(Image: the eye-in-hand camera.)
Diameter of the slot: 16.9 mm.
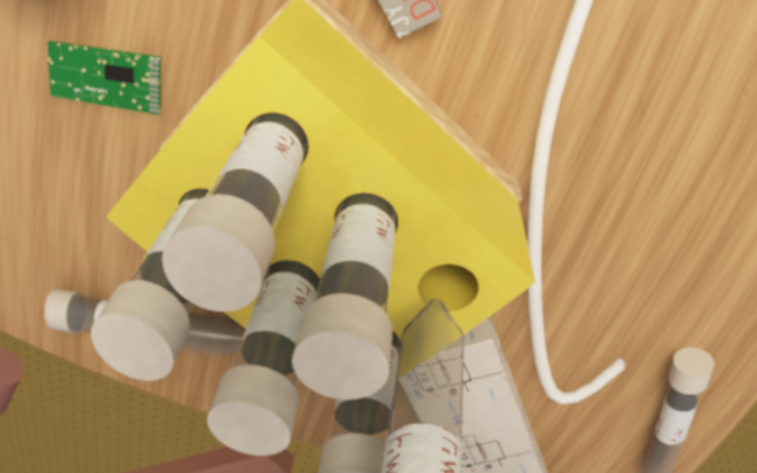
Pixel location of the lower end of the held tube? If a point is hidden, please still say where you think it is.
(435, 304)
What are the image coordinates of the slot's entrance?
(448, 288)
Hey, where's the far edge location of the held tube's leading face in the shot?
(435, 309)
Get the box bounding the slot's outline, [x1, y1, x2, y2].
[418, 264, 478, 311]
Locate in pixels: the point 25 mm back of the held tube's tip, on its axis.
(430, 371)
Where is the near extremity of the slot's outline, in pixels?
(448, 263)
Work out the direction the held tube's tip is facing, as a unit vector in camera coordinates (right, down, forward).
[0.08, -0.38, 0.92]
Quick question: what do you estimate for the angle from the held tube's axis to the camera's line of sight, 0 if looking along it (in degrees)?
39
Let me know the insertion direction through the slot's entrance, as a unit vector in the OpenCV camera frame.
[0.03, -0.38, 0.92]
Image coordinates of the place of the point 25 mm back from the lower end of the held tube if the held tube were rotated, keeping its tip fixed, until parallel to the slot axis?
(435, 371)
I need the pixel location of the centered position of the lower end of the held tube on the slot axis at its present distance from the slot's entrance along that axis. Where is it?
(449, 310)
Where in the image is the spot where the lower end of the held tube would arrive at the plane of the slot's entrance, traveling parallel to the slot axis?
(435, 282)
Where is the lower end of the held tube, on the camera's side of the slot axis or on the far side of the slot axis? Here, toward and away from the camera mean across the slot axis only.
Camera's side
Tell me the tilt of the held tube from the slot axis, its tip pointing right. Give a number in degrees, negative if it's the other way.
3
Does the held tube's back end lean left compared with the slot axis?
Yes
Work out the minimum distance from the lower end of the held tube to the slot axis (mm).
4.1
